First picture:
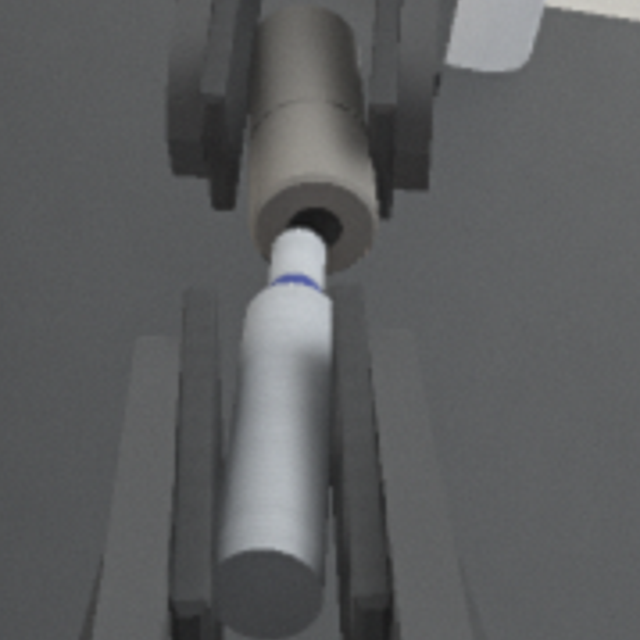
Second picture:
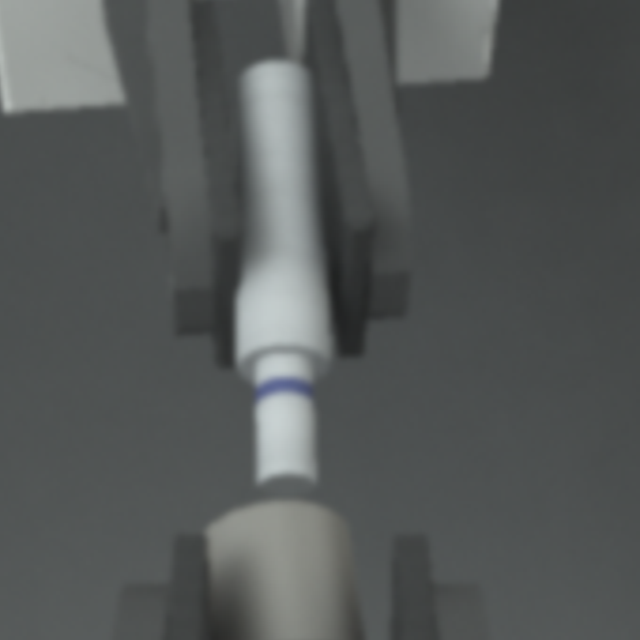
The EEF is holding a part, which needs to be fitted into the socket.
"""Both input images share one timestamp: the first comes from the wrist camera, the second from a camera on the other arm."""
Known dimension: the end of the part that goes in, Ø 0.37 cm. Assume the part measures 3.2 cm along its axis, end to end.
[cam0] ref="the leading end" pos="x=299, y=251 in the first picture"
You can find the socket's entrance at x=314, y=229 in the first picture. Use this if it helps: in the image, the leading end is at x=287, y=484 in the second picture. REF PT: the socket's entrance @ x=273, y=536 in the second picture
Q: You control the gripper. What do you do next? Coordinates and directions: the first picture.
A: Tilt the part's back end 5° to the right and 7° away from the viewer, pivoting on its leading end. Move the part 0.001 m to the right and 0.001 m away from the viewer. Then guide it straight in.

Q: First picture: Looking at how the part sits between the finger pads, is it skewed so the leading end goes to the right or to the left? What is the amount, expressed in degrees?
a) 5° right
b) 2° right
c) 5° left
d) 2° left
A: a
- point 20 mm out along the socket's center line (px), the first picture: x=327, y=440
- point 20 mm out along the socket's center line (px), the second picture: x=243, y=281
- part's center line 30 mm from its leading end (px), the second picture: x=277, y=104
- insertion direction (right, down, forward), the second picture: [0.12, 0.72, -0.68]
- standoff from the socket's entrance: 0.003 m
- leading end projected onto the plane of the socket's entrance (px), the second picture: x=292, y=529
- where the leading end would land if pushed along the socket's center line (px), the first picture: x=297, y=222

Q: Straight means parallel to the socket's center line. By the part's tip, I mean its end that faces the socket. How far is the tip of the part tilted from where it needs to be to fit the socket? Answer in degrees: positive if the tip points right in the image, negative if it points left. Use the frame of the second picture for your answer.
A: -5°

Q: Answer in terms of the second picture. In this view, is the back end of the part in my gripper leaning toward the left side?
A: No
